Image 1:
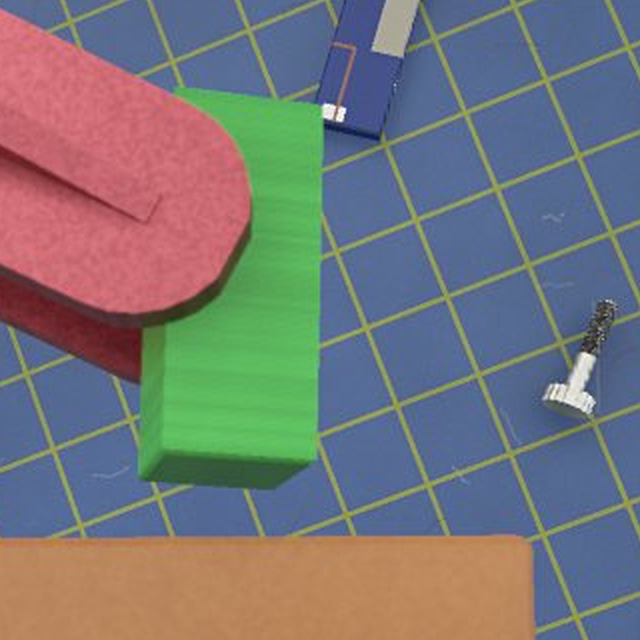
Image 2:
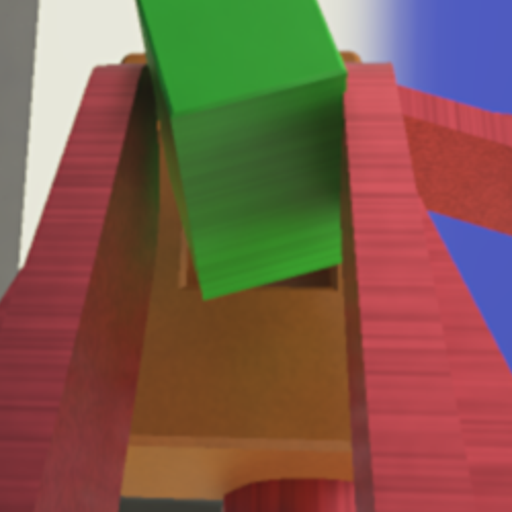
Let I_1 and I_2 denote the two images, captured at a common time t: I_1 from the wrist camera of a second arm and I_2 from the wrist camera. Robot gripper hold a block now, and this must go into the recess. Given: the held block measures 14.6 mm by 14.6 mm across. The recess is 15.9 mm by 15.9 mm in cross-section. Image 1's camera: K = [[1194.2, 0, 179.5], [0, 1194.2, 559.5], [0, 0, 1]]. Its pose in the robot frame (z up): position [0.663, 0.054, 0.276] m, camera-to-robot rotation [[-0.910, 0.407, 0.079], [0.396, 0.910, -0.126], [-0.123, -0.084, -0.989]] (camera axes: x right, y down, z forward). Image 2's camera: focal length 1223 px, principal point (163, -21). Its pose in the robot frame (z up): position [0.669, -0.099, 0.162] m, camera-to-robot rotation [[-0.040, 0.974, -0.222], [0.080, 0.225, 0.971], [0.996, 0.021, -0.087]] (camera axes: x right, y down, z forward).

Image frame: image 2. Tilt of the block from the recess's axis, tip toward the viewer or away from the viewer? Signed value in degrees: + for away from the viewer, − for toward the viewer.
-1
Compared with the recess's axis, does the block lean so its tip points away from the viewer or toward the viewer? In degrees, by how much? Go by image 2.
toward, 1°
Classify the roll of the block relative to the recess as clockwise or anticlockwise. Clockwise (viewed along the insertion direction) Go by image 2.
anticlockwise
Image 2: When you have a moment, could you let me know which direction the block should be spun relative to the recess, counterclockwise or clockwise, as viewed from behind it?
Clockwise
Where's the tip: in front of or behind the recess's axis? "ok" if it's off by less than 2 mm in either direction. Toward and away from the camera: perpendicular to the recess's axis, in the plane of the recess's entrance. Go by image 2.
in front
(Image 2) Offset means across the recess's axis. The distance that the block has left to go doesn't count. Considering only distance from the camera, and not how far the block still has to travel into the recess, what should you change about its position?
Move it farther from the camera
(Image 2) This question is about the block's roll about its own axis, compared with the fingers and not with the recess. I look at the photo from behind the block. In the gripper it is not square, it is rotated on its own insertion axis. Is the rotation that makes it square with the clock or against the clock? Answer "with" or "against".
with
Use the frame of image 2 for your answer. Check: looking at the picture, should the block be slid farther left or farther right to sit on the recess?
Farther right
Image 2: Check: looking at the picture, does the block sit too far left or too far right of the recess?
Too far left
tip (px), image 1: (222, 473)
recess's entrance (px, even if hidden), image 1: (266, 554)
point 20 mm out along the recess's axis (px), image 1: (266, 353)
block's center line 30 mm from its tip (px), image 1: (231, 182)
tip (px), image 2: (253, 220)
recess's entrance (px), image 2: (258, 217)
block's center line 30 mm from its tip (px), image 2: (238, 60)
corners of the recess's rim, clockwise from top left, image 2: (191, 155), (327, 155), (331, 285), (185, 283)
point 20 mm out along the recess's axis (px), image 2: (250, 128)
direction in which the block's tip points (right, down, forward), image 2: [0.10, 0.62, 0.78]
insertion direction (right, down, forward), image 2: [0.10, 0.60, 0.79]
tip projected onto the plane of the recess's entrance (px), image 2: (256, 252)
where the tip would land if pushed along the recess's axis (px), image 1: (222, 554)
